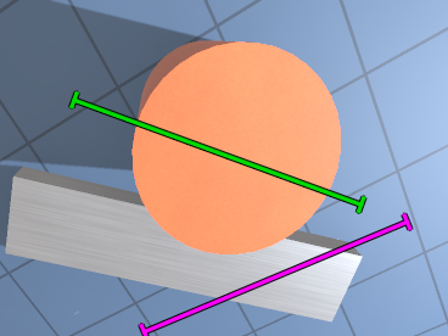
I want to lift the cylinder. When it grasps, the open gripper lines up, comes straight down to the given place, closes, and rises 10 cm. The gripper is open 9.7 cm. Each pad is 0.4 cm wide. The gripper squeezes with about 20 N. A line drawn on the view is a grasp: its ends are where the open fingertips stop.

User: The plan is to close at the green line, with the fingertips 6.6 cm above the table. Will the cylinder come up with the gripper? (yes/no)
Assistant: yes
